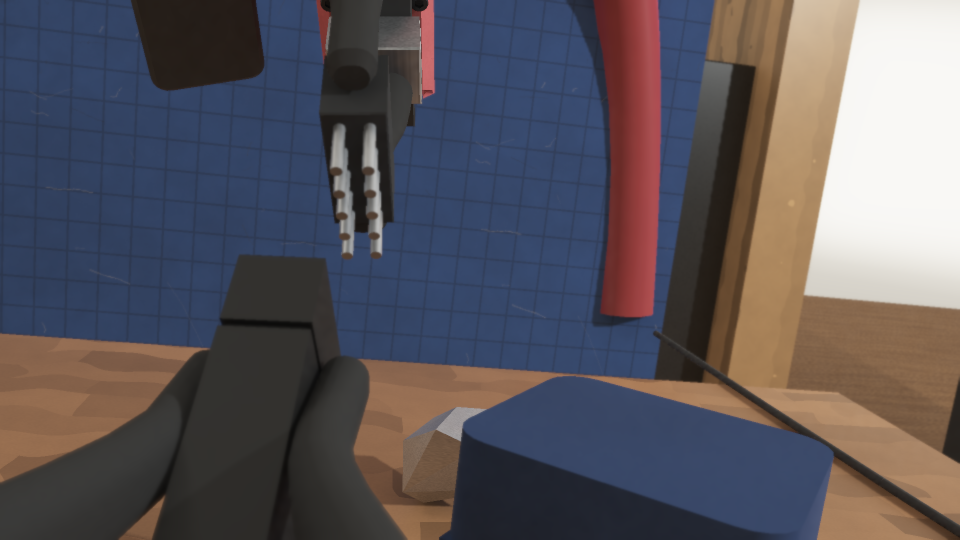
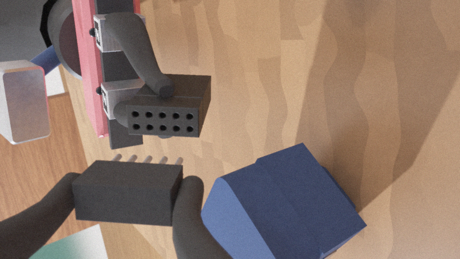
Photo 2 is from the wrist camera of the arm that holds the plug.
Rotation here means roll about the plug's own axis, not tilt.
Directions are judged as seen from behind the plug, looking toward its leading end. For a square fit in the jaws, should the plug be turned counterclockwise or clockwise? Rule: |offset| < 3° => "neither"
neither
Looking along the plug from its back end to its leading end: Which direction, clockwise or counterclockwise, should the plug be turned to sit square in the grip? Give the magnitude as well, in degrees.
0.0°
